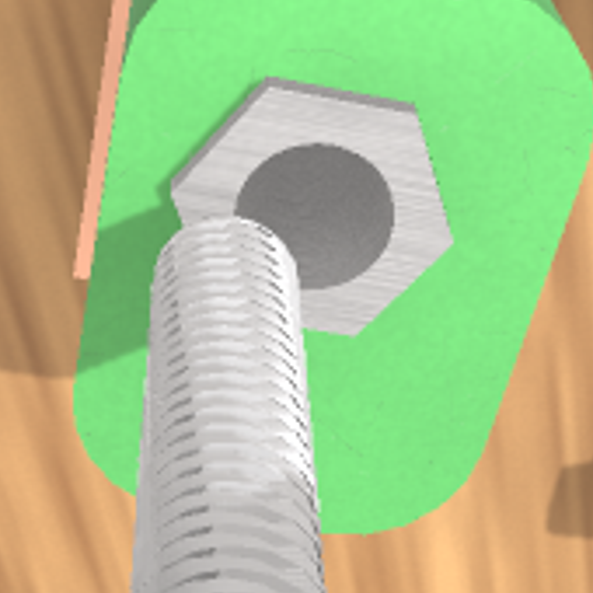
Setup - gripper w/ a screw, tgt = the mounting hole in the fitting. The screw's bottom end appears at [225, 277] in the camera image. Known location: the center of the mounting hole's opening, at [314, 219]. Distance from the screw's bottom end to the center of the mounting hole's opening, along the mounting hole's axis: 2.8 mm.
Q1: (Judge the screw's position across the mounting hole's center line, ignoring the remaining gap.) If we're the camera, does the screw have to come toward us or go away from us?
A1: toward us

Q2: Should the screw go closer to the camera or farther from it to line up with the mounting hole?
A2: Closer
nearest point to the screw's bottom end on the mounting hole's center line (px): [316, 235]
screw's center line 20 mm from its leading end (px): [226, 414]
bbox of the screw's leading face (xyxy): [155, 213, 294, 336]
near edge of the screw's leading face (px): [219, 213]
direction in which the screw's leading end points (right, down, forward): [-0.03, -0.59, 0.81]
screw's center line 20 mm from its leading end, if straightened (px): [226, 414]
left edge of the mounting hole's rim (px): [233, 224]
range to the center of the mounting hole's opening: 11.9 cm
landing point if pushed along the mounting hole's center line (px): [225, 260]

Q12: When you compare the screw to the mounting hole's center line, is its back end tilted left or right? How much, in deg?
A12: 0.0°
